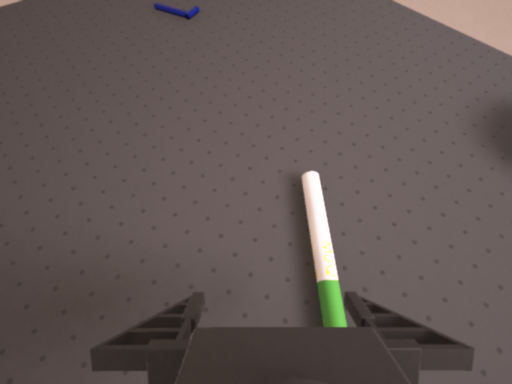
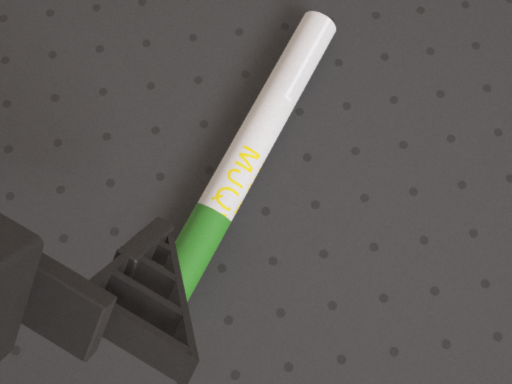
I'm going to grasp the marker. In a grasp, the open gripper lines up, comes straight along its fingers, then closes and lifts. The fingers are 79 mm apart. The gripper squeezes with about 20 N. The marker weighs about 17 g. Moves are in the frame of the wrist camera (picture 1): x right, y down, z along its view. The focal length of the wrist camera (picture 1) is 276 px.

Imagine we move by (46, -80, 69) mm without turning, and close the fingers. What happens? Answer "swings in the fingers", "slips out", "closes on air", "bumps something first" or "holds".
closes on air
